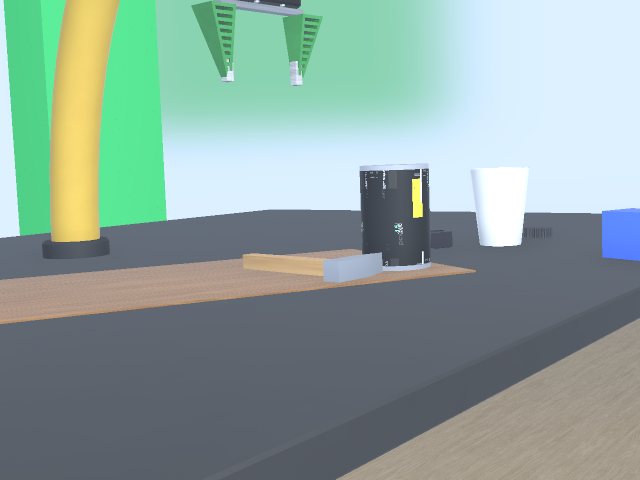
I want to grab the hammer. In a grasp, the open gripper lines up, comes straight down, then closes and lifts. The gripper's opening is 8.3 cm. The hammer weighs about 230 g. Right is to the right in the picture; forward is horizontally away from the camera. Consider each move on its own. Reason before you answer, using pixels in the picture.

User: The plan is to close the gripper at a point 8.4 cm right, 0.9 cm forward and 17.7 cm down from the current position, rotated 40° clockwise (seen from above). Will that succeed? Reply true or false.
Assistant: Open fingertips: (313, 261) and (395, 257)
Their height above the table: 1.8 cm
Way in: clear.
The fingers overlap it by 0.3 cm from their tips.
Width at the pads: 3.6 cm
Once gripped, the pads press on it about 10° from head-on.
Weight: about 230 g
Center of mass: (345, 267), 1.1 cm horizontally from the middle of where it's gripped
The pads can hold that.
Answer: true

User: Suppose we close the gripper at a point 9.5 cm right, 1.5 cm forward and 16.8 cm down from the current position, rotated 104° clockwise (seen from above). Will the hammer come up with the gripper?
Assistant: Open fingertips: (342, 246) and (390, 252)
Their height above the table: 2.6 cm
Way in: clear.
Between the pads: nothing. They close 0.6 cm short of it.
Answer: No

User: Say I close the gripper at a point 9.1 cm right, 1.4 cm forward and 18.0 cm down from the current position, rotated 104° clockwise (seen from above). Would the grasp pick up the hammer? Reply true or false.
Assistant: Open fingertips: (339, 259) and (386, 266)
Their height above the table: 1.4 cm
Way in: clear.
The fingers overlap it by 0.7 cm from their tips.
Width at the pads: 2.0 cm
Once gripped, the pads press on it about 10° from head-on.
Weight: about 230 g
Center of mass: (345, 267), 1.8 cm horizontally from the middle of where it's gripped
The pads can hold that.
Answer: true

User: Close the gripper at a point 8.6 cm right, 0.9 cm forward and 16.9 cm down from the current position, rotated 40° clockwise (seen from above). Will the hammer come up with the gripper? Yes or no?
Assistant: Open fingertips: (315, 254) and (397, 250)
Their height above the table: 2.5 cm
Way in: clear.
Between the pads: nothing. They close 0.4 cm short of it.
Answer: No

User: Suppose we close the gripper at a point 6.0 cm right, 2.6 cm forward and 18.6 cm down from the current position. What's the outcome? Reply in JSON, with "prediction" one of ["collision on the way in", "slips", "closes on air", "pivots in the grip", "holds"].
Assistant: Open fingertips: (302, 272) and (357, 263)
Their height above the table: 0.8 cm
Way in: a finger hits the can at (365, 166).
Answer: {"prediction": "collision on the way in"}
